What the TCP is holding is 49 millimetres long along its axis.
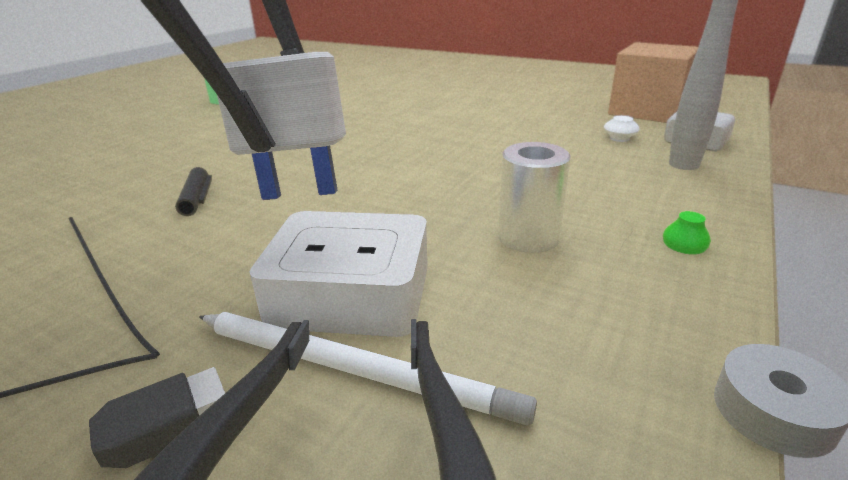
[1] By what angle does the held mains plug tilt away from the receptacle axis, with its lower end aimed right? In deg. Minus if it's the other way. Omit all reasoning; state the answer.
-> 2
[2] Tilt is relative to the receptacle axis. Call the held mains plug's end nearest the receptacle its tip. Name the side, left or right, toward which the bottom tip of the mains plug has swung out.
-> right
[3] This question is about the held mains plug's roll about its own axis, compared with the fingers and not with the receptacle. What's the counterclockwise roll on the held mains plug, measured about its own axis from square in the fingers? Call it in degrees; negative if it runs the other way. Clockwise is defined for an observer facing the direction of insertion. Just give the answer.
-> 20
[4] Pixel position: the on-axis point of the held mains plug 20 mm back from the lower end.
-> (289, 142)
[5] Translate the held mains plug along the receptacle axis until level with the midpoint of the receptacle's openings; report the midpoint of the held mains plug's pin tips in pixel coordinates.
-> (310, 260)
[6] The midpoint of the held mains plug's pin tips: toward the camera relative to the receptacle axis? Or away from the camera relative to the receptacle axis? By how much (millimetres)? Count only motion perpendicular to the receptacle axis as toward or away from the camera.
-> 5 mm toward
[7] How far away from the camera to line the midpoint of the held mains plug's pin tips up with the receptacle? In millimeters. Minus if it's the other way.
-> 5
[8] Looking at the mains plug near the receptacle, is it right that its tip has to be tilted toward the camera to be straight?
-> No
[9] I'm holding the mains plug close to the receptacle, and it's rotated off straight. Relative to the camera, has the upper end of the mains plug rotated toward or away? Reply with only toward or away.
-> away
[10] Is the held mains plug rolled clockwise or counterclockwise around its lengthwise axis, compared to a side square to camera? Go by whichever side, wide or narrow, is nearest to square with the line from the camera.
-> Clockwise
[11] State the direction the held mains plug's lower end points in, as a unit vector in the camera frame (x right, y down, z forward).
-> [0.11, 0.94, 0.33]
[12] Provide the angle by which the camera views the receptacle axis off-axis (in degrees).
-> 59
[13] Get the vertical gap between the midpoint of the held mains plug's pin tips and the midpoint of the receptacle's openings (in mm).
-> 28
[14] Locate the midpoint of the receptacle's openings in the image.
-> (340, 249)
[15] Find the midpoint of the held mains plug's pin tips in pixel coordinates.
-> (299, 196)
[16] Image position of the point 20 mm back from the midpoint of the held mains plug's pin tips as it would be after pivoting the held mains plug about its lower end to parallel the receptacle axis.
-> (291, 145)
